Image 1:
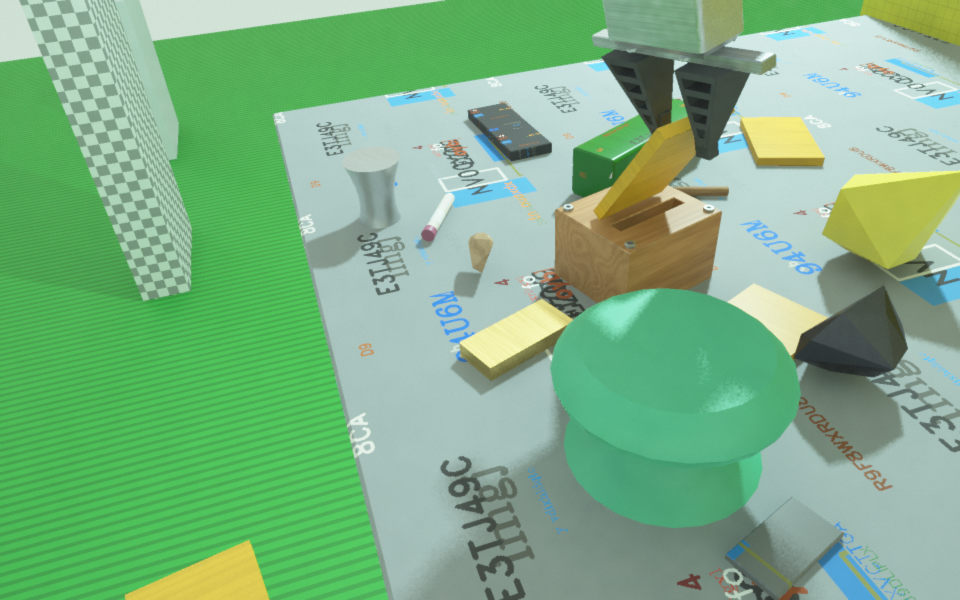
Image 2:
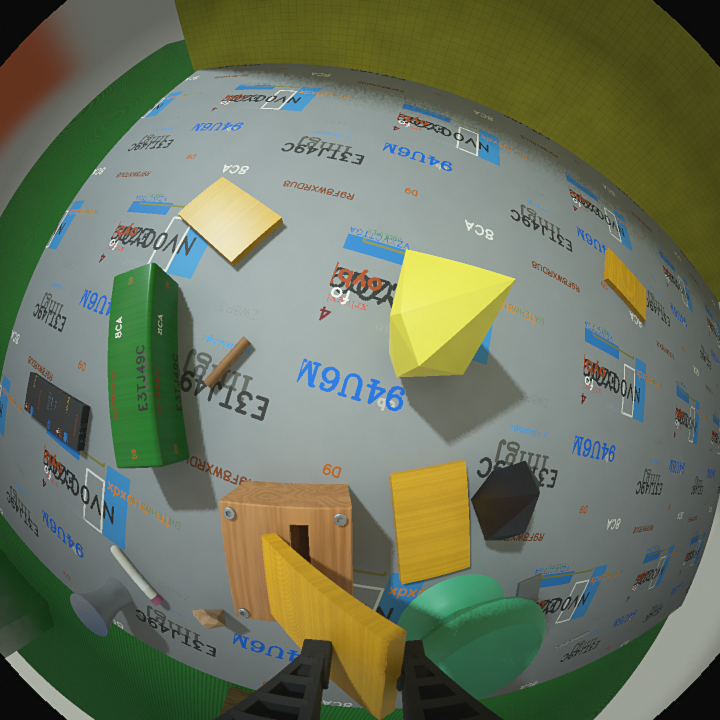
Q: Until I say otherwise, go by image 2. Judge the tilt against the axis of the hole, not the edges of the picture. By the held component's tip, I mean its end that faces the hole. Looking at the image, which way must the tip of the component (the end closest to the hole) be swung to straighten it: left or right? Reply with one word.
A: right
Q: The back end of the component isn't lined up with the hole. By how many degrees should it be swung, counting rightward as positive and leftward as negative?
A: -33.8°
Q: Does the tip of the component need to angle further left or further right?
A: Further right
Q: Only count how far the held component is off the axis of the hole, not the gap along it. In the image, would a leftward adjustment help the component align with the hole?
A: No
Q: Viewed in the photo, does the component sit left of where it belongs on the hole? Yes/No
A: Yes
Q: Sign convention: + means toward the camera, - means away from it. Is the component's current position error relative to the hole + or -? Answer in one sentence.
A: The error is -.
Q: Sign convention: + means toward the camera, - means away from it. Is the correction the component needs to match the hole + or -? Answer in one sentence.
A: The correction is +.
